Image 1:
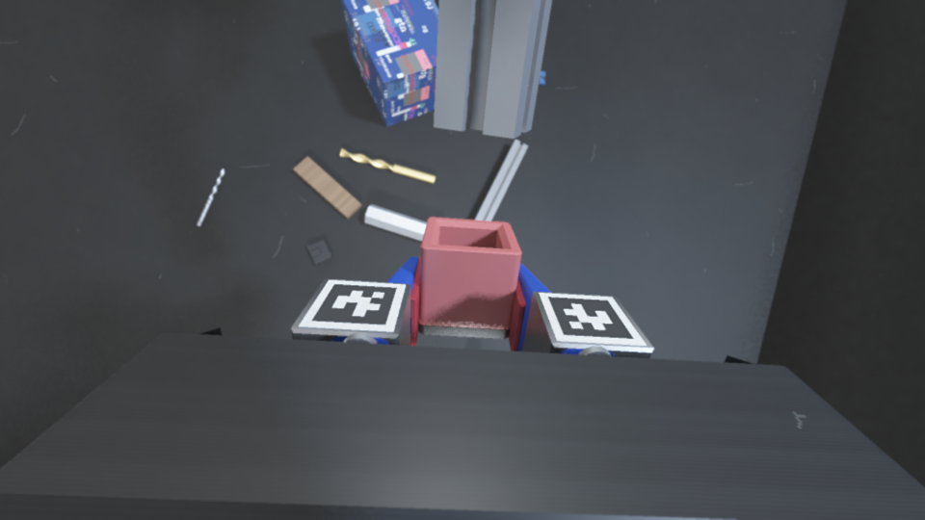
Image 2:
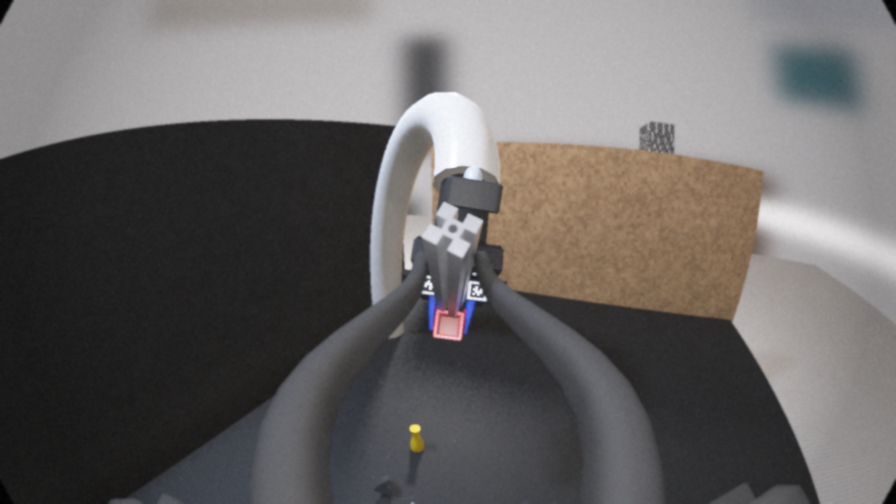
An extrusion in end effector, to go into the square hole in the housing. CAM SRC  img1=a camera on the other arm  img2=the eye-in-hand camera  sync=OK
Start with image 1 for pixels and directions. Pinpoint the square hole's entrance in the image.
[470, 233]

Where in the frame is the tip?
[485, 128]

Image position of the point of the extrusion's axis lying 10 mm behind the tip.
[491, 70]

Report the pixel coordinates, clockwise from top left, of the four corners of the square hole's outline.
[440, 221], [498, 225], [505, 246], [437, 242]

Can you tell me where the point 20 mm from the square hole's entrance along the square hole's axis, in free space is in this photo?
[477, 153]

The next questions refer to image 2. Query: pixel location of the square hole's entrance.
[448, 324]

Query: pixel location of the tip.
[450, 305]

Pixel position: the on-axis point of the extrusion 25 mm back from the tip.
[450, 298]

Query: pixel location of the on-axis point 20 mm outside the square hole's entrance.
[448, 323]

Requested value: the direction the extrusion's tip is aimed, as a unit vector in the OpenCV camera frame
[0.00, 0.34, 0.94]

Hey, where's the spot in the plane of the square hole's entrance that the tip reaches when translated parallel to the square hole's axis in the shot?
[450, 308]

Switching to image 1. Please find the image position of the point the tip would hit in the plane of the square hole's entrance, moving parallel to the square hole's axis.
[473, 254]

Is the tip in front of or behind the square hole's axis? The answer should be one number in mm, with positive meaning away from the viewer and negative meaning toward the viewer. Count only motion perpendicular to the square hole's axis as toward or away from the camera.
-13.8

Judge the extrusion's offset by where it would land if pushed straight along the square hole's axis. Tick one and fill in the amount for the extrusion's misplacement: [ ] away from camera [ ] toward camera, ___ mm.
Toward camera, 13.8 mm

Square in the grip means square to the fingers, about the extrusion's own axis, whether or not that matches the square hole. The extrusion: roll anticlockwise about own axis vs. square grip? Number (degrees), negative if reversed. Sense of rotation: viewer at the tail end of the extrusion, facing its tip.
-29

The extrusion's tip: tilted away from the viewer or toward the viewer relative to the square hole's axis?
away

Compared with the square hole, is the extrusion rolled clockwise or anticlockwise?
clockwise

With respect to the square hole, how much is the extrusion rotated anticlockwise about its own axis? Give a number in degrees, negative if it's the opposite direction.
-21
